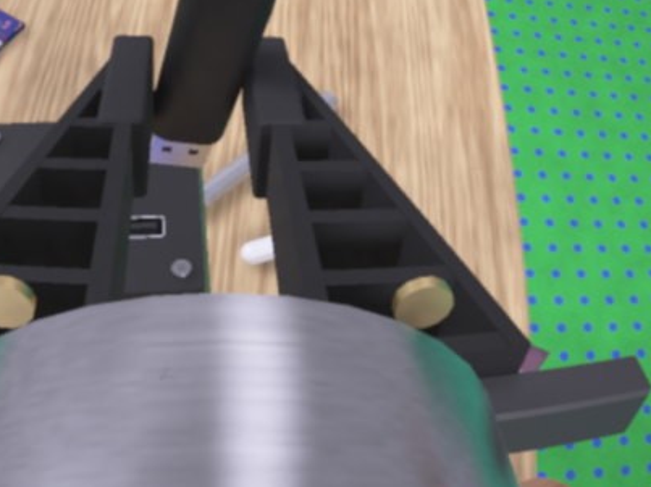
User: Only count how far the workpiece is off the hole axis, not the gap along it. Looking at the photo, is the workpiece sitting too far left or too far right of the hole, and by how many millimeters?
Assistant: Too far right, 10 mm
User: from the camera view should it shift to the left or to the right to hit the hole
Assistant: to the left
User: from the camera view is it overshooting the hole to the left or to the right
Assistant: to the right
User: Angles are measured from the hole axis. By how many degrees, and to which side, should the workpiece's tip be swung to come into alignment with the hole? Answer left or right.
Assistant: 12 degrees, right
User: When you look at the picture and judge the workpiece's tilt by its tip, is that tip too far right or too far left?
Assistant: The tip is too far left.
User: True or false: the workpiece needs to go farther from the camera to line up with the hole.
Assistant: True
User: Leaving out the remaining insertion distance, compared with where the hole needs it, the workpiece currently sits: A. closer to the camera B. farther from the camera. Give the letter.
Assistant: A
